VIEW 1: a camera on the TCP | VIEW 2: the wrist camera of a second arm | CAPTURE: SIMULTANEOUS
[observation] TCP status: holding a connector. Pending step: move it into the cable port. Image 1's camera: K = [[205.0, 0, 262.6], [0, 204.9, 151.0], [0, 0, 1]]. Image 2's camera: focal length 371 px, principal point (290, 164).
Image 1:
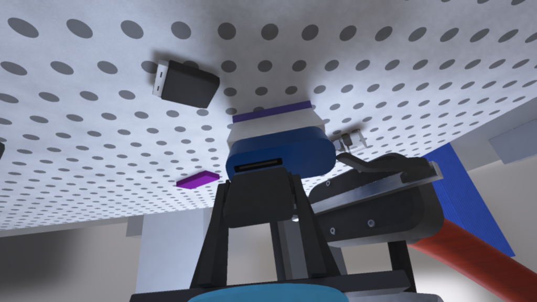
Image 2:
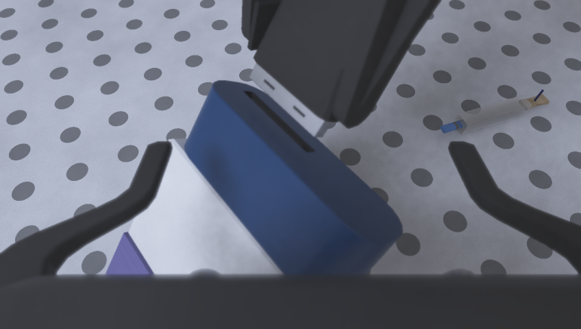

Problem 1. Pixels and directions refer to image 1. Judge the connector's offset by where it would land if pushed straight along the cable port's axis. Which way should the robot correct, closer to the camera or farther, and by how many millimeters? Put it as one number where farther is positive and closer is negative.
-2 mm

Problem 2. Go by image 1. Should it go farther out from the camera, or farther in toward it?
Farther in toward the camera, 2 mm.

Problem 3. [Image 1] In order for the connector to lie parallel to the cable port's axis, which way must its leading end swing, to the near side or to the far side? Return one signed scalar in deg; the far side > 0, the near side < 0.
0

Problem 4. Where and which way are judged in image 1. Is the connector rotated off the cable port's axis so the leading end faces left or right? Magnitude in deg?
0°

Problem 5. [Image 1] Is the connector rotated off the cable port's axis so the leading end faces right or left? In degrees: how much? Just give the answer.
0°

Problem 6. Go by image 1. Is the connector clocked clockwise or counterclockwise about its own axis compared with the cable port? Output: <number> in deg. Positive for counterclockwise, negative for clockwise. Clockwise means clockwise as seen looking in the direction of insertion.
0

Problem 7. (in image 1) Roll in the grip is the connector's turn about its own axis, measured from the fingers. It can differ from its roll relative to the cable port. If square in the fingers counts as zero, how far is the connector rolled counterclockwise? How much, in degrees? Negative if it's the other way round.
3
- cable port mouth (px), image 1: (258, 165)
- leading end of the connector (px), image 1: (259, 172)
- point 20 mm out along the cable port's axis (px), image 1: (257, 181)
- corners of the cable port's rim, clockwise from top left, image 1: (233, 166), (281, 157), (282, 164), (235, 172)
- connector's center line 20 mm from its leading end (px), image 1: (259, 189)
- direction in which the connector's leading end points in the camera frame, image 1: [0.00, -0.42, 0.91]
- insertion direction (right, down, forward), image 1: [0.00, -0.43, 0.91]
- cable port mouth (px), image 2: (277, 119)
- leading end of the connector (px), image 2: (283, 106)
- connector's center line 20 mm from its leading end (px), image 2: (315, 51)
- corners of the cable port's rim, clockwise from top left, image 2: (242, 90), (253, 91), (316, 151), (306, 152)
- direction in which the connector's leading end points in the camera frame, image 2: [-0.49, 0.76, 0.43]
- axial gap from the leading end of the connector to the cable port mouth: 6 mm
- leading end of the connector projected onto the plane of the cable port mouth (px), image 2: (275, 121)
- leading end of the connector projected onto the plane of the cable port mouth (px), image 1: (259, 167)
